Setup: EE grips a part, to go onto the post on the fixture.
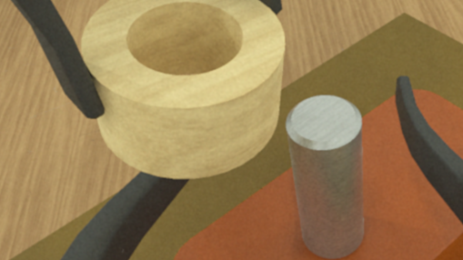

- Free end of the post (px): (323, 117)
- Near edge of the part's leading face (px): (195, 179)
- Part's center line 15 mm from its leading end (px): (187, 57)
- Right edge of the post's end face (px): (354, 111)
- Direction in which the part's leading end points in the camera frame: [-0.10, 0.69, 0.71]
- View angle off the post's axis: 45°
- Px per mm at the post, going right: 4.0
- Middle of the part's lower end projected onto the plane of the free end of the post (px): (204, 153)
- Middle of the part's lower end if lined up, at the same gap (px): (319, 71)
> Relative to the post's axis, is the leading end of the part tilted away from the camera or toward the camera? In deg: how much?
Away, 4°
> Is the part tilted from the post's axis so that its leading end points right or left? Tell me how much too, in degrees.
Left, 9°
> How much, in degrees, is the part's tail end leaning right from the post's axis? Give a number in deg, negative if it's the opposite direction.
9
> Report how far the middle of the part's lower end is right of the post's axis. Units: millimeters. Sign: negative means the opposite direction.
-29.7
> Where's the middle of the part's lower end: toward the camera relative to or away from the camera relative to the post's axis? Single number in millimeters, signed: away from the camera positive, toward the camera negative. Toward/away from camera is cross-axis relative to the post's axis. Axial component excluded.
-4.6
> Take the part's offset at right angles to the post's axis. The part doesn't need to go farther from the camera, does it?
Yes, it does.
